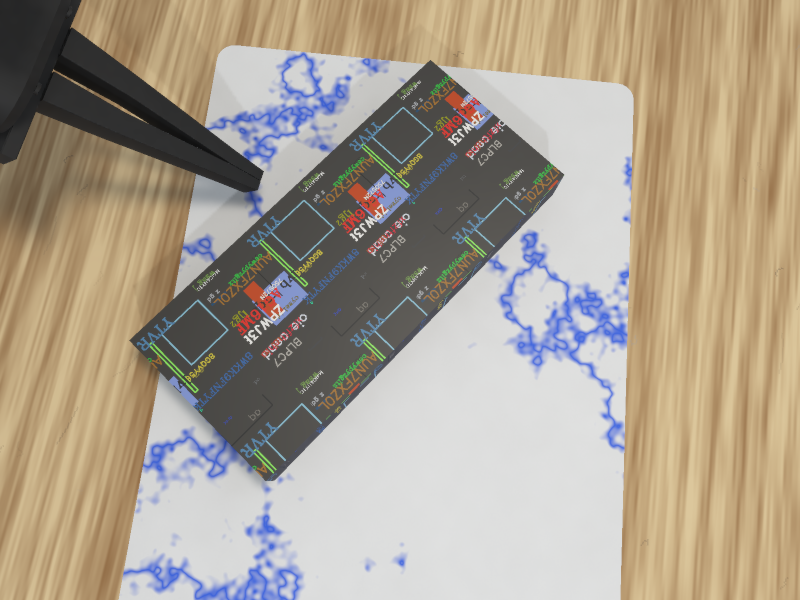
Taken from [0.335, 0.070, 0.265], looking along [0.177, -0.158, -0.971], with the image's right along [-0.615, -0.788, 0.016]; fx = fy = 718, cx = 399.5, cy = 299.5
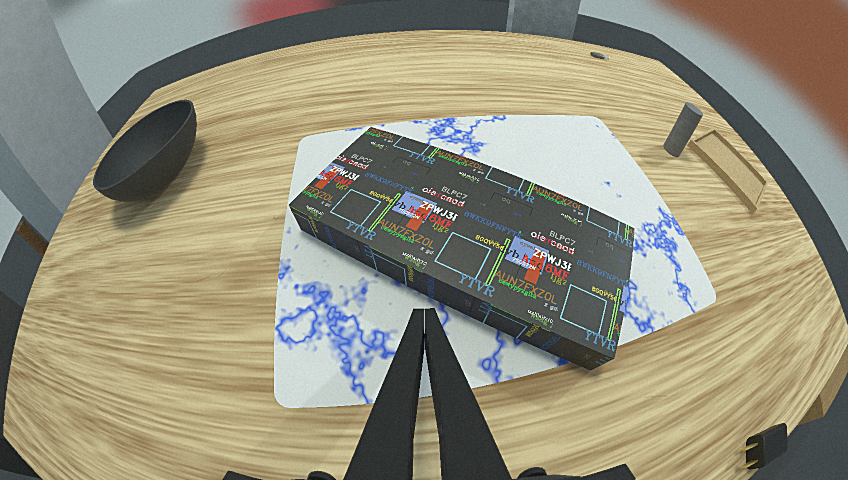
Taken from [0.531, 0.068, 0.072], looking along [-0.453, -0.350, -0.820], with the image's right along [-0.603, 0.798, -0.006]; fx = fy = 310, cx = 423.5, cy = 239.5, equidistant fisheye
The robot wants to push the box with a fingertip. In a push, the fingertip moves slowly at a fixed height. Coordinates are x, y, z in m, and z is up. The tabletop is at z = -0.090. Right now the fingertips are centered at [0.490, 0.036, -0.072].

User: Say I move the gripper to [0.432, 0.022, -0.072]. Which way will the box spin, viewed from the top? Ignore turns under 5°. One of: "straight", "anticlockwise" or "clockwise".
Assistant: straight

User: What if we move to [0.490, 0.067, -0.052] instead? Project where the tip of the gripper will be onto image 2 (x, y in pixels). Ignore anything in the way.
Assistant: [484, 344]

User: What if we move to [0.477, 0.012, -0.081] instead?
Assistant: [404, 283]
